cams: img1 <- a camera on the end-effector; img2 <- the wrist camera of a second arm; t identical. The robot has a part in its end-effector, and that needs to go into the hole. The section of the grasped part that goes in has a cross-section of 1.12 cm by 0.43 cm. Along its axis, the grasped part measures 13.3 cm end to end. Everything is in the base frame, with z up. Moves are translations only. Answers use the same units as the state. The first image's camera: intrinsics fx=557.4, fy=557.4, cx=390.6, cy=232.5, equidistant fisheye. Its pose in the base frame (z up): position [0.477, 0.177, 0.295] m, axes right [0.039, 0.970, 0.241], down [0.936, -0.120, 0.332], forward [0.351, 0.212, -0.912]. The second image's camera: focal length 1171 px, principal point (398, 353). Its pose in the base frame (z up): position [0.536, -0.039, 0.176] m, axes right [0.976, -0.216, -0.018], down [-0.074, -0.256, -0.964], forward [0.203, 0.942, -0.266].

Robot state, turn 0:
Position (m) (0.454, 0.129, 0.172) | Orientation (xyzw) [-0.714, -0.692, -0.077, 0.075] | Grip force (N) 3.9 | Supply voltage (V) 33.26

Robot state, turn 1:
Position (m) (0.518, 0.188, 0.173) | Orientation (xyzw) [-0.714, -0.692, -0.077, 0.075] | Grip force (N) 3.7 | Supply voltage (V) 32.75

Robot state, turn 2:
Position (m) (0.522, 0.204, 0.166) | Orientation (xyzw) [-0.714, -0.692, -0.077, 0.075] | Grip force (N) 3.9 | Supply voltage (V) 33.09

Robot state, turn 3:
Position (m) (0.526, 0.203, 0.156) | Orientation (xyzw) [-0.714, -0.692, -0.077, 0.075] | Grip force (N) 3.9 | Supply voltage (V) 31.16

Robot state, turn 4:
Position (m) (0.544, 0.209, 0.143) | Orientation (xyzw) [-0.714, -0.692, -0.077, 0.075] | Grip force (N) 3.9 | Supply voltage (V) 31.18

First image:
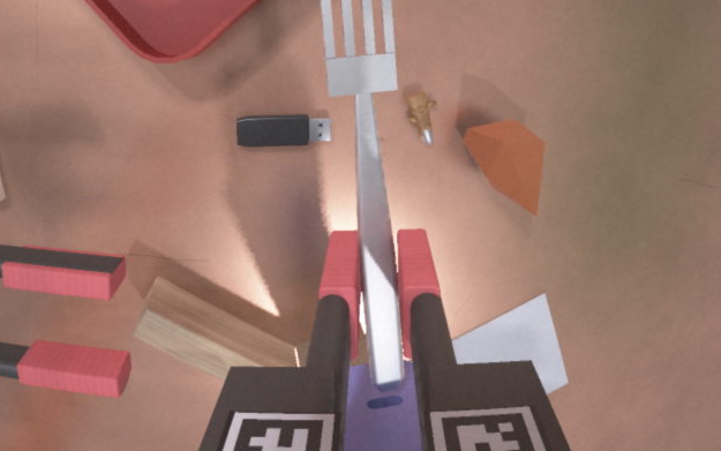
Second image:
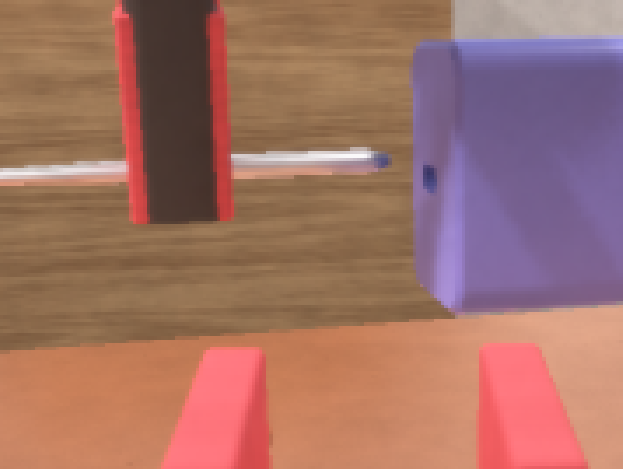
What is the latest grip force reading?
3.9 N
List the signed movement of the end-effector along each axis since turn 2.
(0.022, 0.005, -0.023)
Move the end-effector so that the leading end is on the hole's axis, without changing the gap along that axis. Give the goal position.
(0.544, 0.208, 0.139)
